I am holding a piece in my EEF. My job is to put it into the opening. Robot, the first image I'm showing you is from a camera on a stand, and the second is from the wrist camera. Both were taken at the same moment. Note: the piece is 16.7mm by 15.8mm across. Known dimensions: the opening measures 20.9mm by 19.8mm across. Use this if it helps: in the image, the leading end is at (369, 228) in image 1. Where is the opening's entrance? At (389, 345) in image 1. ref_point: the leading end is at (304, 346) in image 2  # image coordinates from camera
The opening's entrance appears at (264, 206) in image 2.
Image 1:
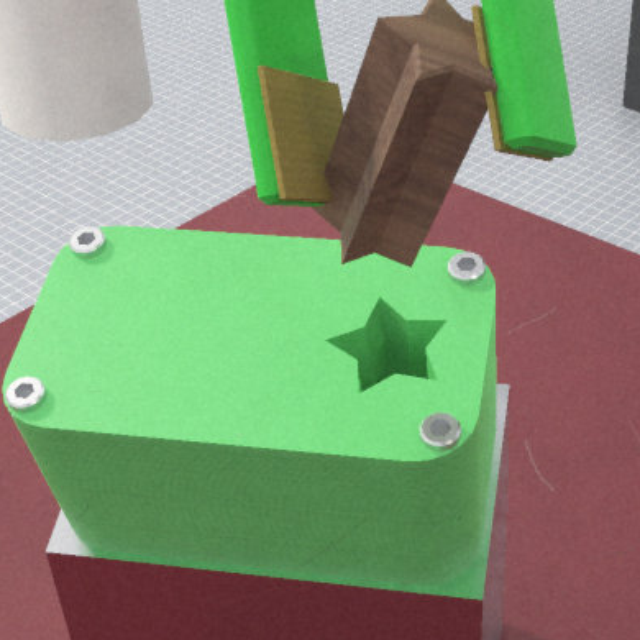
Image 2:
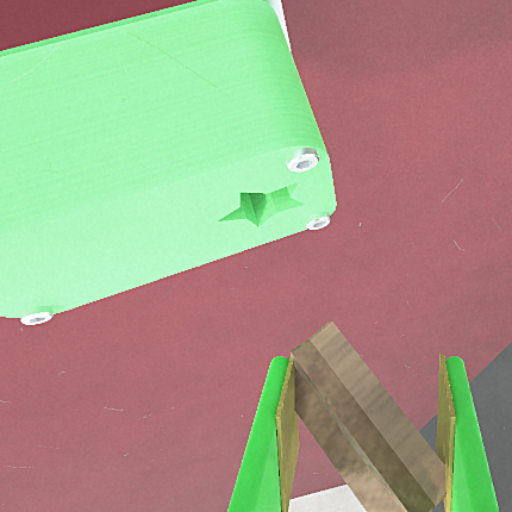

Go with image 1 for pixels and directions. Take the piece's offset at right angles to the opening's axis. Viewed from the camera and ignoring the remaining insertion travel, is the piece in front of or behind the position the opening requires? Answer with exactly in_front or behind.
in_front
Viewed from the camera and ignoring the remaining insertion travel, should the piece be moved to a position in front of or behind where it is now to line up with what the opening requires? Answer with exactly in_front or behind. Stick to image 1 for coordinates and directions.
behind
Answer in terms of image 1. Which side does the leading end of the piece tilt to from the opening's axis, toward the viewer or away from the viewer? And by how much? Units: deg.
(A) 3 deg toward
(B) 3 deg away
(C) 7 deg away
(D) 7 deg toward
C
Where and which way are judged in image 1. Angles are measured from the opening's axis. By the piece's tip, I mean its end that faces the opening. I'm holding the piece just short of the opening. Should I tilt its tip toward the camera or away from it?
Toward the camera.
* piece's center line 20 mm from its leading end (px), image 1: (408, 134)
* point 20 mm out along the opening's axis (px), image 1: (380, 263)
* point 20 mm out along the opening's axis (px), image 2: (288, 289)
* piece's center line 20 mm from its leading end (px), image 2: (367, 429)
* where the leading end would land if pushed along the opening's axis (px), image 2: (266, 212)
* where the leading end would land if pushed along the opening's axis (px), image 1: (384, 362)
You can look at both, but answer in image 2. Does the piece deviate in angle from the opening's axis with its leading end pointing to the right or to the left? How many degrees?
20 deg left
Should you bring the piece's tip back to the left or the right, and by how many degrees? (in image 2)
The right, 20°
